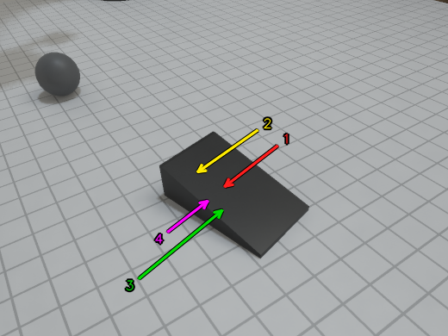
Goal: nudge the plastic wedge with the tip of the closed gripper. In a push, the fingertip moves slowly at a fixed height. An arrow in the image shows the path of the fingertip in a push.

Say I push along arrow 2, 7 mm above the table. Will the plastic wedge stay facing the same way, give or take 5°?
No.

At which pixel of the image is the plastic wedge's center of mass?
(222, 185)

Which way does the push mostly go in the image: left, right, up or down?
left

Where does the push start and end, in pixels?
From (257, 130) to (198, 171)
